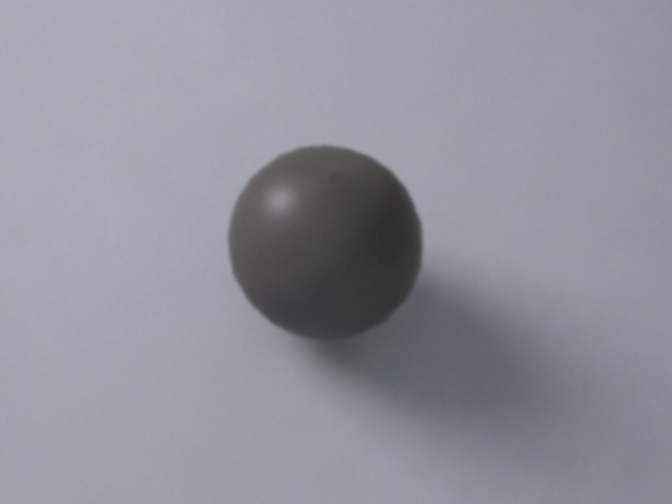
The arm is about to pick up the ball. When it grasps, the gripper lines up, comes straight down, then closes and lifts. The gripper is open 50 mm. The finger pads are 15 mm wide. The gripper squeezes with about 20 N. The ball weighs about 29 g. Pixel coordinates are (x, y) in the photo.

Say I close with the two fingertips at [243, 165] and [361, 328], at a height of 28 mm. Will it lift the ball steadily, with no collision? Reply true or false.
true
